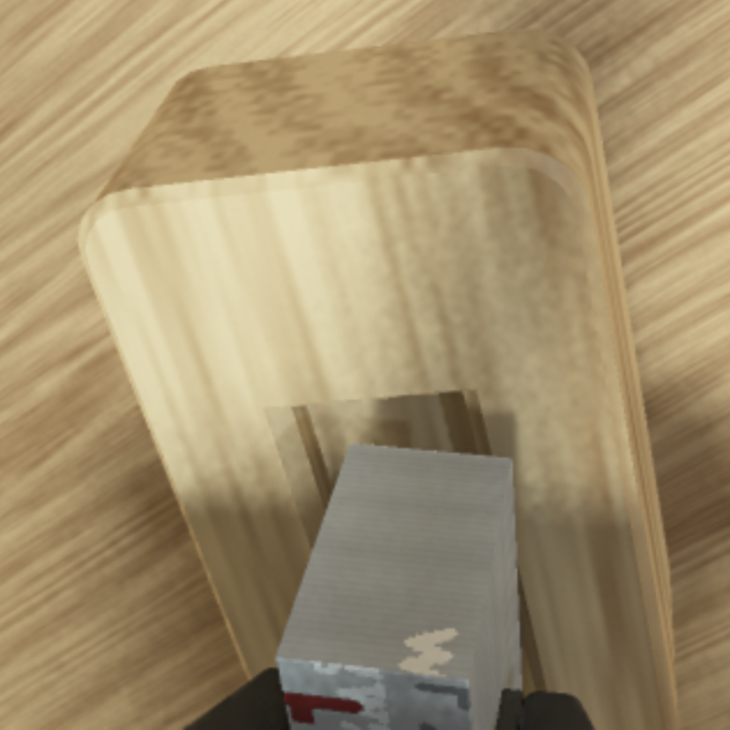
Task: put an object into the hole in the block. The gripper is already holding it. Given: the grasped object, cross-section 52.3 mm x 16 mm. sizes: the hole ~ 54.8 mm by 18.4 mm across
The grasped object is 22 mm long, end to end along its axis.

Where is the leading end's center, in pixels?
(446, 619)

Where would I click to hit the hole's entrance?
(425, 595)

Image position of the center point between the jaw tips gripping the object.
(421, 714)

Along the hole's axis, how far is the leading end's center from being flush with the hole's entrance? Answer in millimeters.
5 mm

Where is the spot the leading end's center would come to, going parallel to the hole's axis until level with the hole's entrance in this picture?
(452, 576)

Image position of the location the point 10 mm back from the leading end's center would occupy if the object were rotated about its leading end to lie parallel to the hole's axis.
(434, 707)

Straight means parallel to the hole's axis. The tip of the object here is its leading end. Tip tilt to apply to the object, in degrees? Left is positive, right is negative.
+4°

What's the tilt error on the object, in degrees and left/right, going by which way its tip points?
4° right

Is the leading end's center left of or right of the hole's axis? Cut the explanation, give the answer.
right

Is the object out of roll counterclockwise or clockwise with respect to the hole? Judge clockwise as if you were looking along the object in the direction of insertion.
clockwise

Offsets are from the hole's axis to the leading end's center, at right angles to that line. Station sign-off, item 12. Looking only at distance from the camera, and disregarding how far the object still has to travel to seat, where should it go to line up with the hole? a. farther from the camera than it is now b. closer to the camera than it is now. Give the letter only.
a

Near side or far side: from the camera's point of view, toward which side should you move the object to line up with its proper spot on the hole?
Far side

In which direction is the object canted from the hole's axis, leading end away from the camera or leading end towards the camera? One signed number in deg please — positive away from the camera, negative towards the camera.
-4
